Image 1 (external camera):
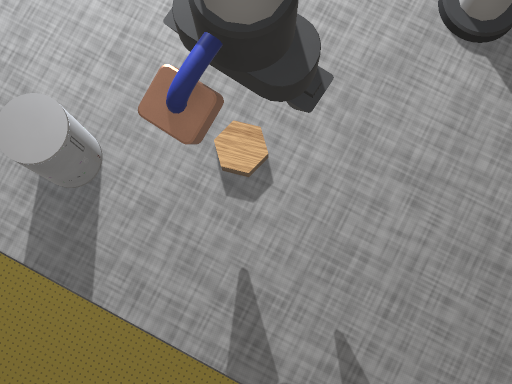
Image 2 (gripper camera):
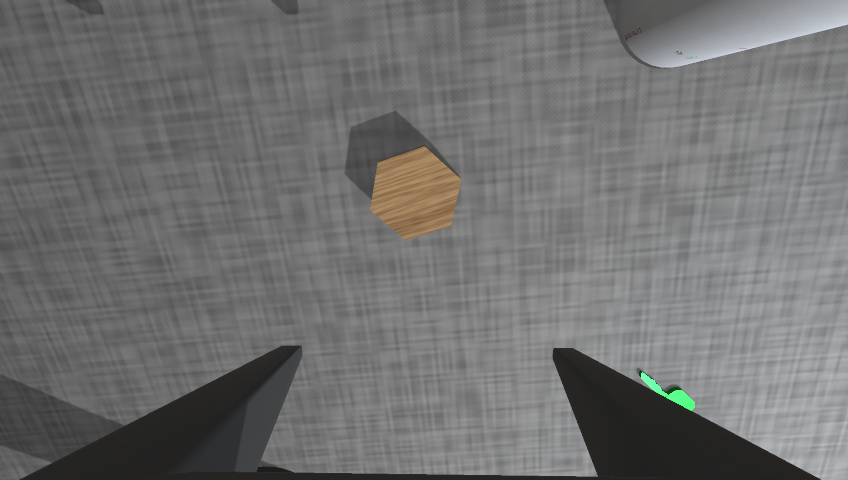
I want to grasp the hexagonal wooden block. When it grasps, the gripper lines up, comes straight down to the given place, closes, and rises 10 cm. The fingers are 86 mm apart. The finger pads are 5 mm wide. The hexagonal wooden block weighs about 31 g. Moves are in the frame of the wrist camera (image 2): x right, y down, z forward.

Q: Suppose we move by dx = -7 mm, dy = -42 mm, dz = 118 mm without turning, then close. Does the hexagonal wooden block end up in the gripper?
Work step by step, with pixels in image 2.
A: Open fingertips: [350, 233] and [480, 234]
Their height above the table: 13 mm
Way in: clear.
The fingers overlap it by 10 mm from their tips.
They meet a corner or a slope.
That's too steep for friction to hold.
Answer: No.
